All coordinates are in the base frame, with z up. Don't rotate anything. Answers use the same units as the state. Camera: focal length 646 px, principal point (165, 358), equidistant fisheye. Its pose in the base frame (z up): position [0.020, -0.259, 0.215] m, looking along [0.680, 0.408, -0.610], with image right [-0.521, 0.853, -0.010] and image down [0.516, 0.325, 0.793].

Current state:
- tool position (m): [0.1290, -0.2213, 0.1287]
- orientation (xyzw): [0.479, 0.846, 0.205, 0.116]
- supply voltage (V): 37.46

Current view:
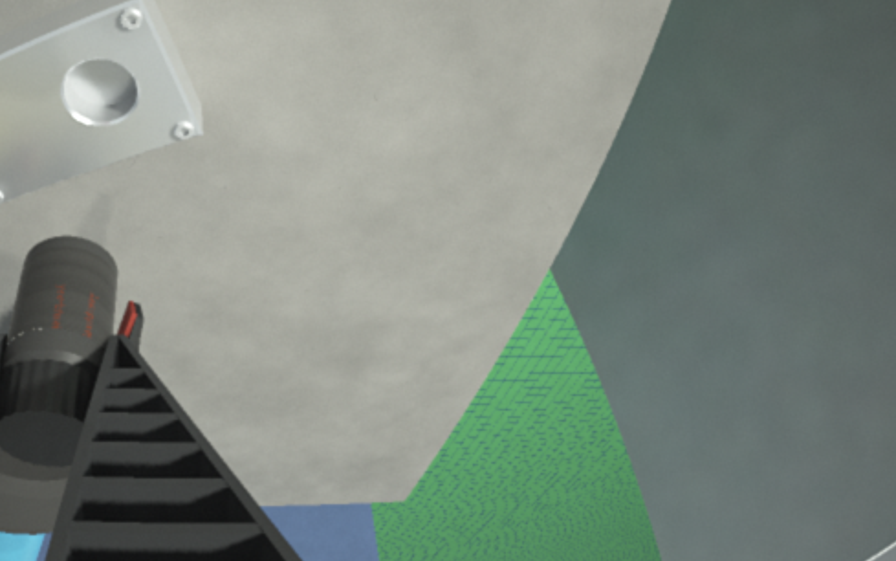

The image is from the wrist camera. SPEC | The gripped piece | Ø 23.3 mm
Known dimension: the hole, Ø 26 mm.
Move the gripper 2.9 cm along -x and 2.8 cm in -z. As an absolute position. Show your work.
Now at [0.1290, -0.2213, 0.1287]
Move by [-0.0290, 0.0000, -0.0280]
x: 0.1290 - 0.0290 = 0.1000
y: -0.2213 + 0.0000 = -0.2213
z: 0.1287 - 0.0280 = 0.1007
=> [0.1000, -0.2213, 0.1007]

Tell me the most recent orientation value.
[0.479, 0.846, 0.205, 0.116]
